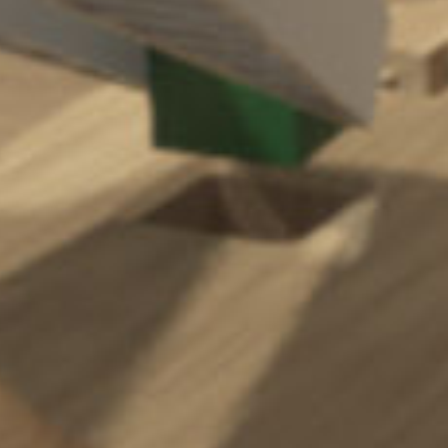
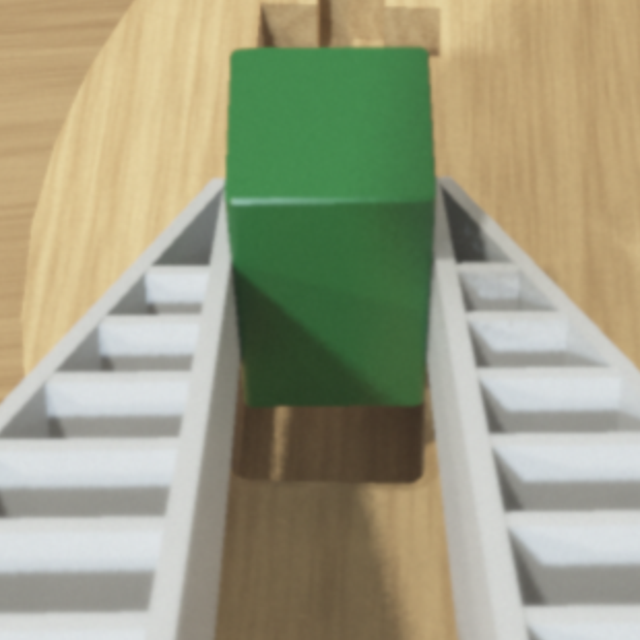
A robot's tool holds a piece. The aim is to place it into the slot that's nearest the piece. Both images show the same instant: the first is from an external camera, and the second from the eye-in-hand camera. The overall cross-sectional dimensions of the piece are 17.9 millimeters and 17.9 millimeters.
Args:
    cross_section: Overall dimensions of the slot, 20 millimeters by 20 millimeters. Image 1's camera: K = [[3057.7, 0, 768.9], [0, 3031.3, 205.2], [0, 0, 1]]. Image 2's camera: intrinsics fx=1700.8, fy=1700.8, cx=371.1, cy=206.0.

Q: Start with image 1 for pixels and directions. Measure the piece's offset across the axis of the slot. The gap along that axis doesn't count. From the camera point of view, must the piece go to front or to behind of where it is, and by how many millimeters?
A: To front, 2 mm

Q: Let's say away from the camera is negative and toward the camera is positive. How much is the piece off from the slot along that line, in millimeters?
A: -2 mm

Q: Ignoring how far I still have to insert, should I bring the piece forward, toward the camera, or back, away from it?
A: I should bring it forward.

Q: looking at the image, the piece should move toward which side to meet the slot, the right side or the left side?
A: the left side

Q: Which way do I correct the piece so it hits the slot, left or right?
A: left

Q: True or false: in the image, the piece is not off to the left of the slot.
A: True

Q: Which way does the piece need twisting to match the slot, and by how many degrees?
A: Clockwise, 3°

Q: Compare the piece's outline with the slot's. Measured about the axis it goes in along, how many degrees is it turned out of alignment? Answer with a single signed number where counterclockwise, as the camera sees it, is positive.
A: +3 degrees

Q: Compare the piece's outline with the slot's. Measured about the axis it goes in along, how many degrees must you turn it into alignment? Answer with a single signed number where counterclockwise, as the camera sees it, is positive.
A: -3 degrees
